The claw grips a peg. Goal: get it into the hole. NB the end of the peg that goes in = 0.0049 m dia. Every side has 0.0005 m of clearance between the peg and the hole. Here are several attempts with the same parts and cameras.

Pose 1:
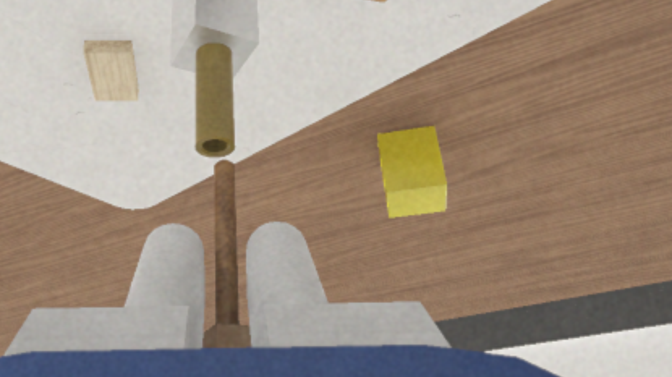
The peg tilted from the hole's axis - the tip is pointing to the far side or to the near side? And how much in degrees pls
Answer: 0.0°
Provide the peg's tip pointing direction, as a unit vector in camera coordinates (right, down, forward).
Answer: [-0.01, -0.86, 0.50]

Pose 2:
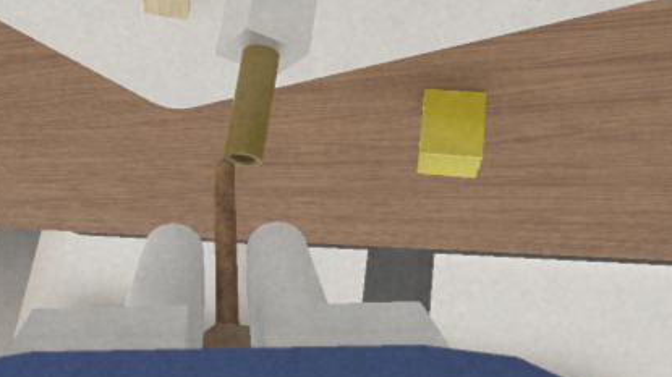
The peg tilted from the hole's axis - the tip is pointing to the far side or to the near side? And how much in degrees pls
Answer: 13.2° to the far side
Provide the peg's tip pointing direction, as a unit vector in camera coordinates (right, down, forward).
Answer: [-0.01, -0.86, 0.50]

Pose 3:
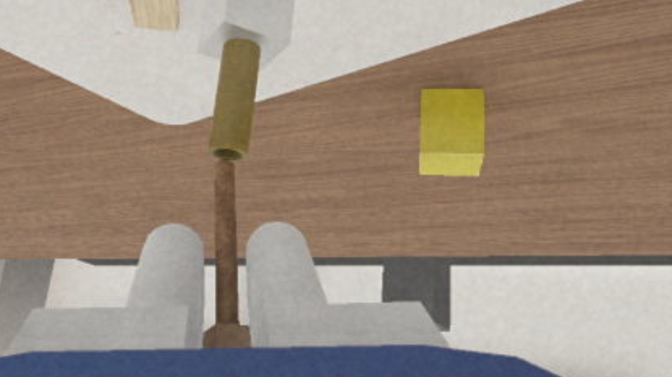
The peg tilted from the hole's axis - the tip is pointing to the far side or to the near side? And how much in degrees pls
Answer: 11.2° to the far side
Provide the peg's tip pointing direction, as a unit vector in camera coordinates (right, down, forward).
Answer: [-0.01, -0.86, 0.50]

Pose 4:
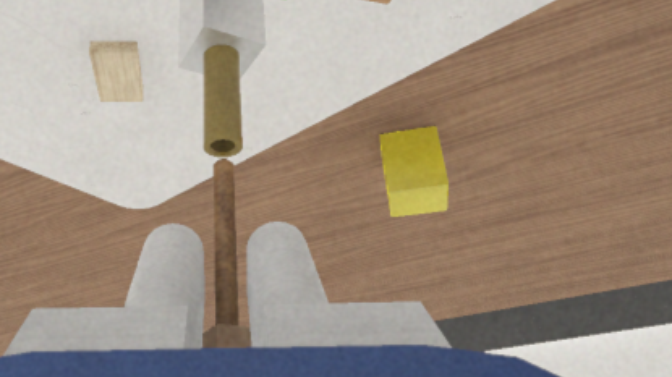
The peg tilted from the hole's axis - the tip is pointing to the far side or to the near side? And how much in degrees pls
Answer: 1.2° to the near side
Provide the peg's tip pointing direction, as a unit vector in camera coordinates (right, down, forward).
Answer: [-0.02, -0.87, 0.49]

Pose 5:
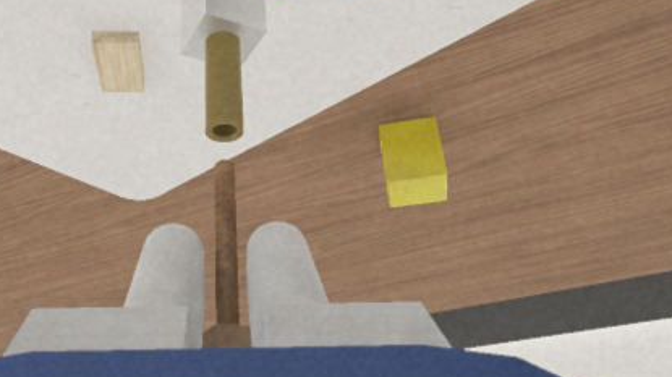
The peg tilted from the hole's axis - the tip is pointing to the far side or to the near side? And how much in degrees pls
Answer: 0.0°
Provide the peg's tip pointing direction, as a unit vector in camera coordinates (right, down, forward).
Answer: [-0.01, -0.87, 0.50]

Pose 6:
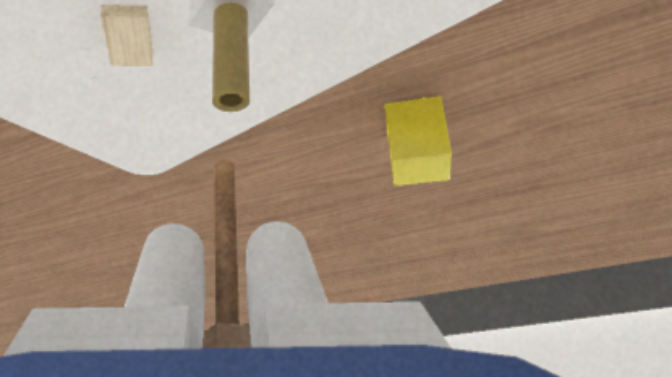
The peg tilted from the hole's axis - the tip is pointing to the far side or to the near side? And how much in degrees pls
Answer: 2.0° to the far side
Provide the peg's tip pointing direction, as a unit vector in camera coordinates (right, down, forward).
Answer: [-0.01, -0.86, 0.50]

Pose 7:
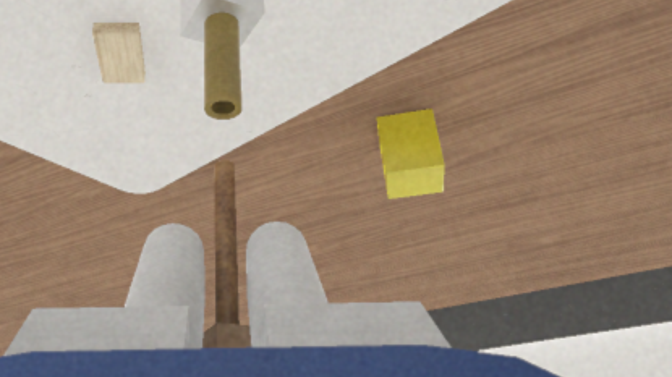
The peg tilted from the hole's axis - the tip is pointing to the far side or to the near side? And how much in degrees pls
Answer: 0.0°
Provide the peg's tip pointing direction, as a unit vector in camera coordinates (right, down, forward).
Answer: [-0.01, -0.86, 0.50]

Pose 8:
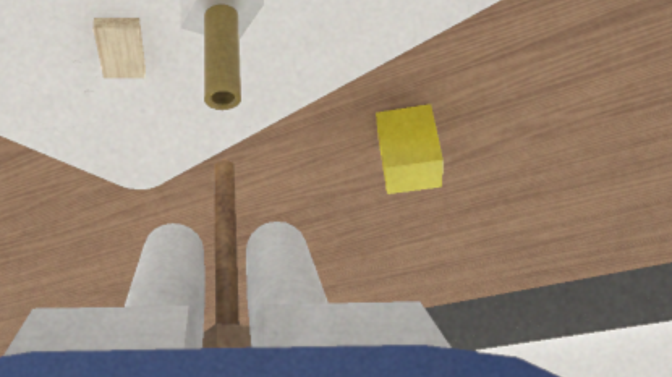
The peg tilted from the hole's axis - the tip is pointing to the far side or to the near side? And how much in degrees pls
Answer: 0.1° to the far side
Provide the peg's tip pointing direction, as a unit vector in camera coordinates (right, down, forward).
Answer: [-0.02, -0.86, 0.51]
